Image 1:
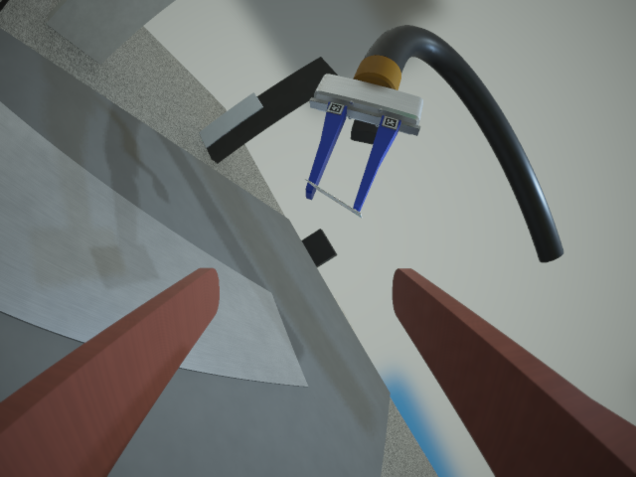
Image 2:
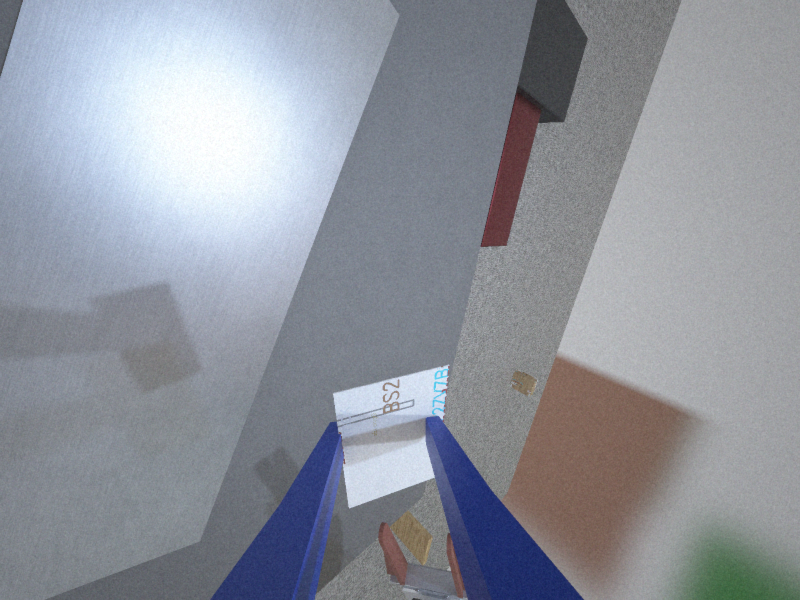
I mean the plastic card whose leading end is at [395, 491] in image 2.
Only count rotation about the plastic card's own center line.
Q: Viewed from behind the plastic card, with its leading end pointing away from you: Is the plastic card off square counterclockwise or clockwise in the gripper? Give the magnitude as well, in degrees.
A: Counterclockwise, 16 deg
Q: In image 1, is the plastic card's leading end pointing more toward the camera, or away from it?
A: Toward
